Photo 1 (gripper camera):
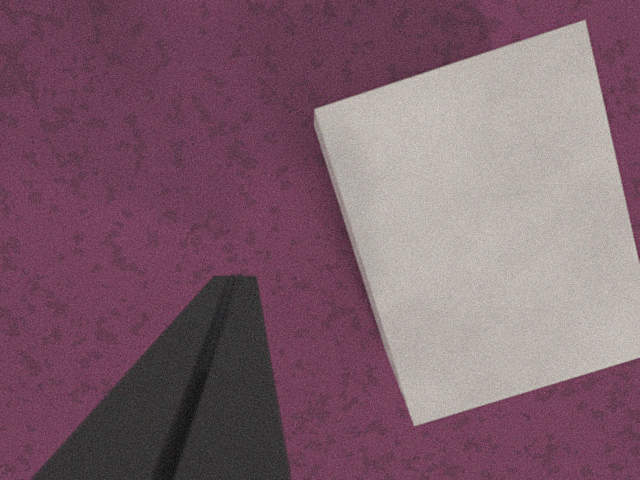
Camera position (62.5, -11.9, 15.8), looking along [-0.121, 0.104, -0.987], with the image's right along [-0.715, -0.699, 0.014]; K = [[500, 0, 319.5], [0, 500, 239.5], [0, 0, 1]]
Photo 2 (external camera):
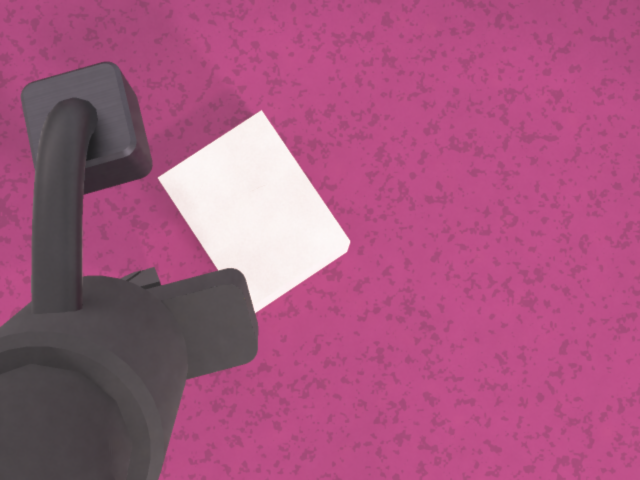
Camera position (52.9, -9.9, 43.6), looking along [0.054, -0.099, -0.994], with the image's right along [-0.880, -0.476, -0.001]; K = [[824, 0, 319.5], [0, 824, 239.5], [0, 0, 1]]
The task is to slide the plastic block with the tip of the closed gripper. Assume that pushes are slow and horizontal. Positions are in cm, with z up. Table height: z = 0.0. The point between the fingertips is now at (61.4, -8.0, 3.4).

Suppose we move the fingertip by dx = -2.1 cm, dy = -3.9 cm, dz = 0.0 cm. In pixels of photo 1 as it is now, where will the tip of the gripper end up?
(404, 248)

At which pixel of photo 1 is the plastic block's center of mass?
(461, 222)

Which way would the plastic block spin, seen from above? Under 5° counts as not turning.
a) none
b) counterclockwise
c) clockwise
a

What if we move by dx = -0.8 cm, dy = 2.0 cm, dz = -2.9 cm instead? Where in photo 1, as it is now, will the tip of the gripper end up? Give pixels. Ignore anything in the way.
(227, 335)

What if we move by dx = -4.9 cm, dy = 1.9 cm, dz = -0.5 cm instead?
(320, 458)

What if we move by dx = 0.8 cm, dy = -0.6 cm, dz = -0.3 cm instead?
(233, 259)
